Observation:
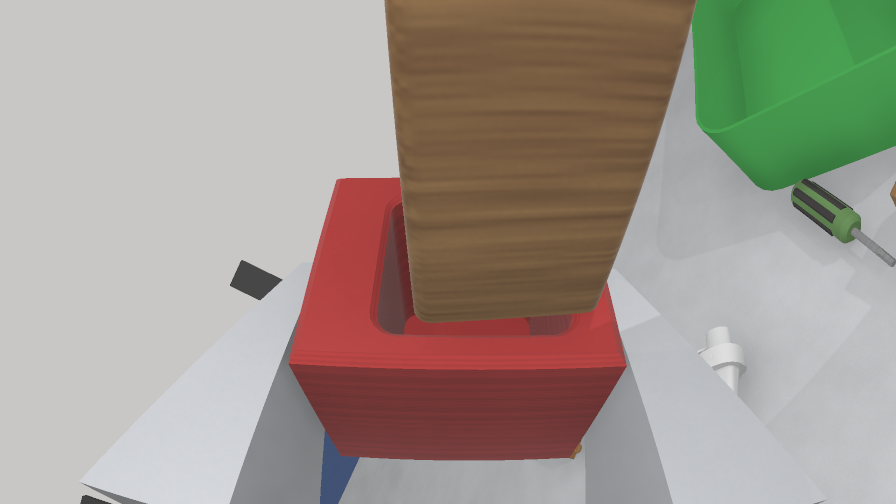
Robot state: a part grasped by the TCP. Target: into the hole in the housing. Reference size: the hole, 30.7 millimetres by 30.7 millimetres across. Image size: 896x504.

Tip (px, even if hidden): x=498, y=251
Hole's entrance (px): x=474, y=255
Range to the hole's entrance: 8.1 cm
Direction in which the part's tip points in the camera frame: [0.01, 0.65, 0.76]
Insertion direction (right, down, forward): [0.00, 0.68, 0.73]
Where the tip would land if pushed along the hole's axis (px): x=497, y=255
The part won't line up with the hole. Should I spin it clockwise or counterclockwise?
Spin it 4° clockwise.
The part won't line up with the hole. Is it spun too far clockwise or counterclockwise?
It's spun 4° too far counterclockwise.
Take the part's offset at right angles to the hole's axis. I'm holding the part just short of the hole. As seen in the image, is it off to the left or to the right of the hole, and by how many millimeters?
To the right, 4.0 mm
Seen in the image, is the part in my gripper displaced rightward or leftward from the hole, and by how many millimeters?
Rightward, 4.0 mm
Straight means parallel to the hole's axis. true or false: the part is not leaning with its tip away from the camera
false
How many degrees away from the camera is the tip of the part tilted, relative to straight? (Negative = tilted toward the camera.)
2°
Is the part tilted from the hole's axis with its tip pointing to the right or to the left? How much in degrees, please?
0°
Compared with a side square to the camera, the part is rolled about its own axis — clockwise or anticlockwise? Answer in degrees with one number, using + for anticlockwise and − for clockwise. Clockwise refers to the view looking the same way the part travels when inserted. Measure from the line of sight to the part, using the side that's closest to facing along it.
12
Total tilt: 2°
